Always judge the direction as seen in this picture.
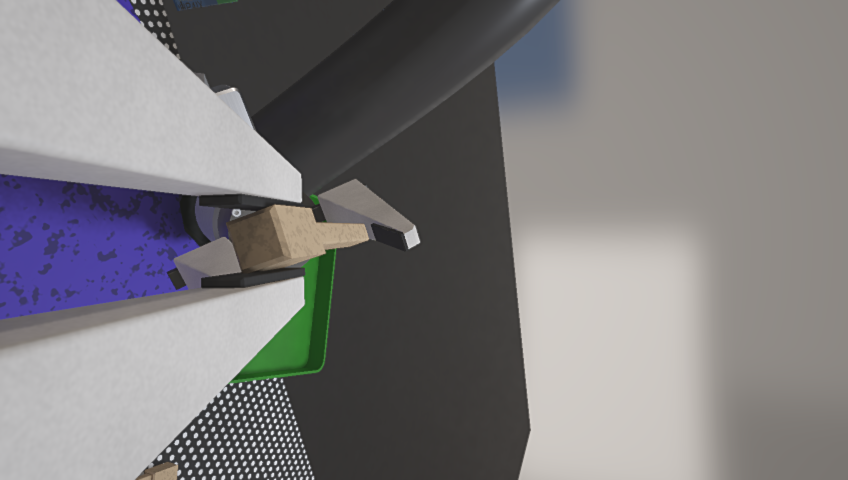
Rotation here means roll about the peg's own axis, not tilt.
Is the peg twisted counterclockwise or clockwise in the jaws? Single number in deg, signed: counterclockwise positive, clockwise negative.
17
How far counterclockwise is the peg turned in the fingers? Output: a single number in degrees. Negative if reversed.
17
